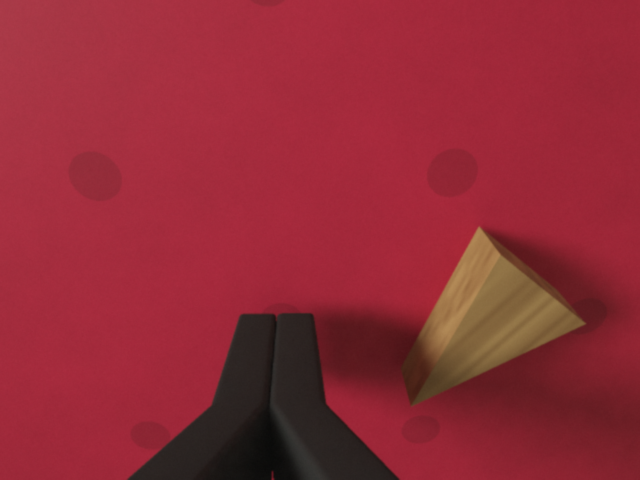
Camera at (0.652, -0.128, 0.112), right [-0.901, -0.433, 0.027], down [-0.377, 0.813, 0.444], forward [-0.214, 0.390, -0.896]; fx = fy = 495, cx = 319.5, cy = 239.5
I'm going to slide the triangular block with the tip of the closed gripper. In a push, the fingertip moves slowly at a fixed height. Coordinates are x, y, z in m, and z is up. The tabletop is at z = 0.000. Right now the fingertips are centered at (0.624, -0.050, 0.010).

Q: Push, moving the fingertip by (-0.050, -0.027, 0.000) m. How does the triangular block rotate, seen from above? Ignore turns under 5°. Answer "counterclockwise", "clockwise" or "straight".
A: counterclockwise
